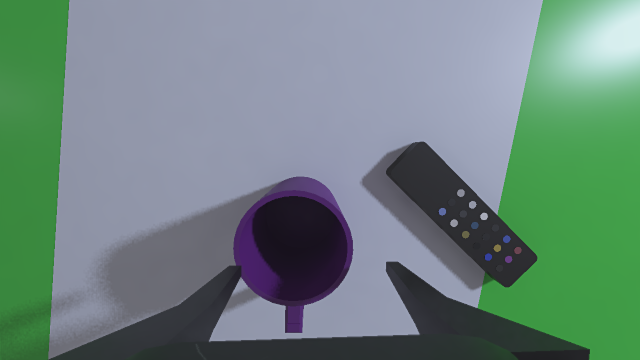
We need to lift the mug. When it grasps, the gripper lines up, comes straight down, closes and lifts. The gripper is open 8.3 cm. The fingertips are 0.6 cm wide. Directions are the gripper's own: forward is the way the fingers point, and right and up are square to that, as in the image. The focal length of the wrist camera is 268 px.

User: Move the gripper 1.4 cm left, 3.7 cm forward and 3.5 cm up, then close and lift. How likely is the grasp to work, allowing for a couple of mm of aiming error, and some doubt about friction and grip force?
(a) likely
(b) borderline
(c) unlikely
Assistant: c
